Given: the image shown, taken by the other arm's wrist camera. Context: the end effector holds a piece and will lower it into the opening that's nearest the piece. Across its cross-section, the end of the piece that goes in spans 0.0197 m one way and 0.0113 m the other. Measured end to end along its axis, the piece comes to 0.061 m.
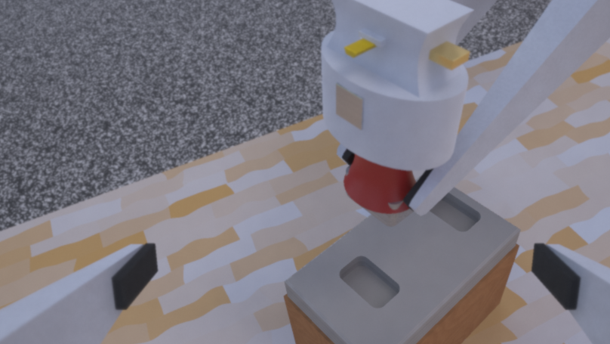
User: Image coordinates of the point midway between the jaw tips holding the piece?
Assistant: (376, 184)
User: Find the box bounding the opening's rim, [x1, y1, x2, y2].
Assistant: [339, 256, 399, 308]
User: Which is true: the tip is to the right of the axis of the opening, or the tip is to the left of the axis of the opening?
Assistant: Right
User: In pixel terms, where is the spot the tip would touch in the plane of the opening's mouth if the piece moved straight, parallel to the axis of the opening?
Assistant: (379, 290)
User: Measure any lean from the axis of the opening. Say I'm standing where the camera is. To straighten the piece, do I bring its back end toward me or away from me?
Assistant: Toward
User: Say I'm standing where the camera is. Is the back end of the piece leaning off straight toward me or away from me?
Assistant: Away
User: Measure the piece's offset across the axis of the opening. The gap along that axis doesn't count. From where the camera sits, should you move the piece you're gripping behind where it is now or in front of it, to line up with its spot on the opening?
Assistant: Behind
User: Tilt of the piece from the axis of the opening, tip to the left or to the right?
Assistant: Left
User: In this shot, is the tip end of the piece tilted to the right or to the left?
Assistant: It's tilted to the left.
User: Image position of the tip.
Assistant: (379, 201)
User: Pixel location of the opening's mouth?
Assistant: (369, 281)
